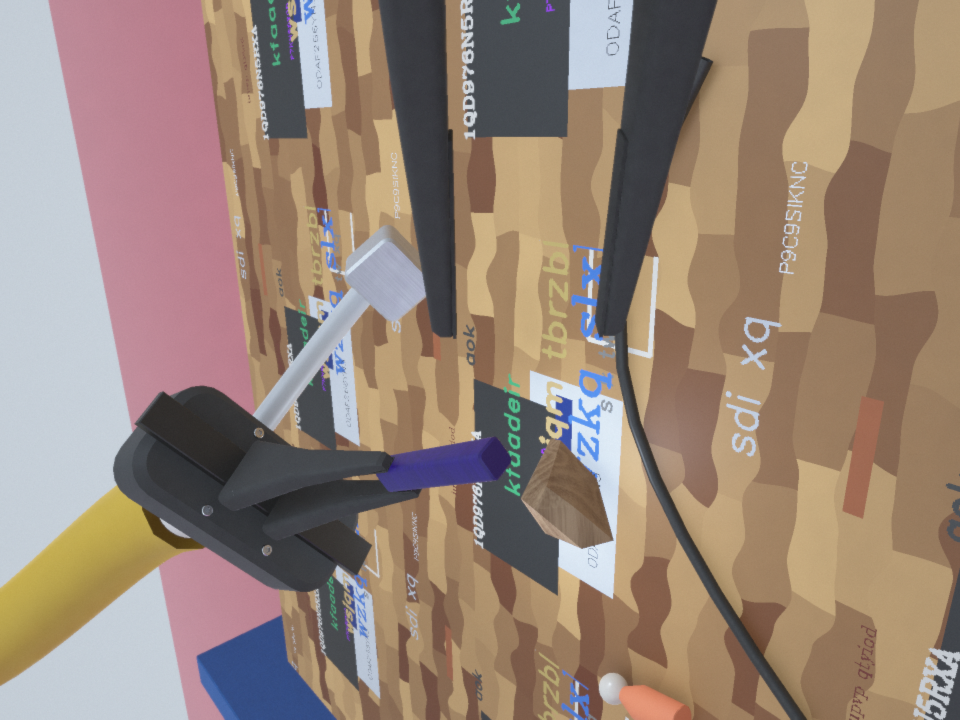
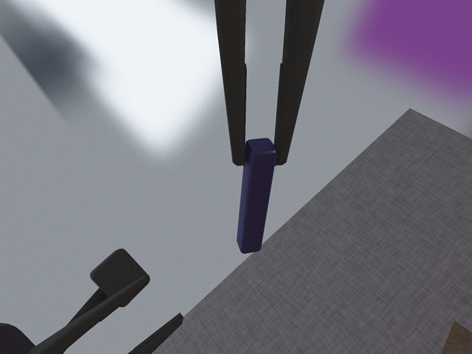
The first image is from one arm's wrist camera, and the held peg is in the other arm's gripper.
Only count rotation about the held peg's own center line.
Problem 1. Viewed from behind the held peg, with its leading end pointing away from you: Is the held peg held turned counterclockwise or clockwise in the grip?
Counterclockwise
